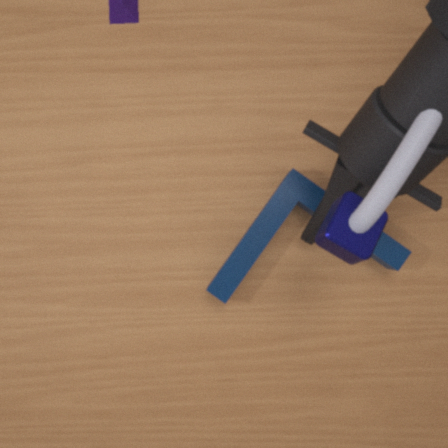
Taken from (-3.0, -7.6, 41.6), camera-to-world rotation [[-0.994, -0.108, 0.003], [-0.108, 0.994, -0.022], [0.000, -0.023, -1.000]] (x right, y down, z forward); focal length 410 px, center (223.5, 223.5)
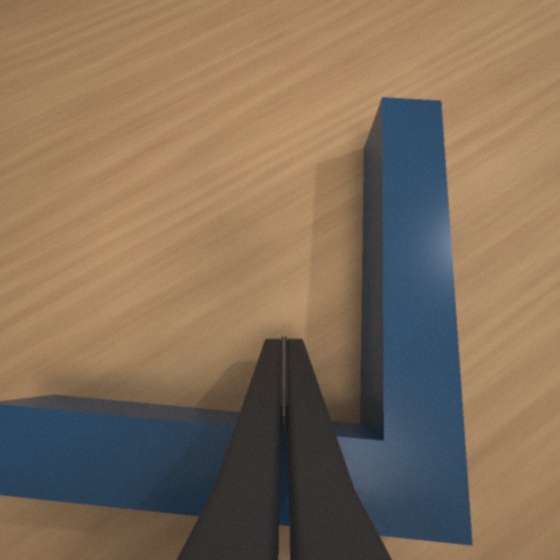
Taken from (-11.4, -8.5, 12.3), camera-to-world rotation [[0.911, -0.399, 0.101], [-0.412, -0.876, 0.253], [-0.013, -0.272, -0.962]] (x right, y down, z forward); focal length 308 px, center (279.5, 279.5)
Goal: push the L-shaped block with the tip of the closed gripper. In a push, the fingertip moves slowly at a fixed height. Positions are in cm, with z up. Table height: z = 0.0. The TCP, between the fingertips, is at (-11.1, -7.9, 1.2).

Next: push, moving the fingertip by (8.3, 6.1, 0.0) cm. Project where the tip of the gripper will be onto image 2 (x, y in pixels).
(400, 133)

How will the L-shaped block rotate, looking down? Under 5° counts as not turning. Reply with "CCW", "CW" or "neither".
CW

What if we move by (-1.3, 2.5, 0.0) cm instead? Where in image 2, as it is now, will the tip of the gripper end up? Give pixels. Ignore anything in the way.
(225, 299)

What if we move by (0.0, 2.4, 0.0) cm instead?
(257, 288)

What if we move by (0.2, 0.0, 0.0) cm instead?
(287, 345)
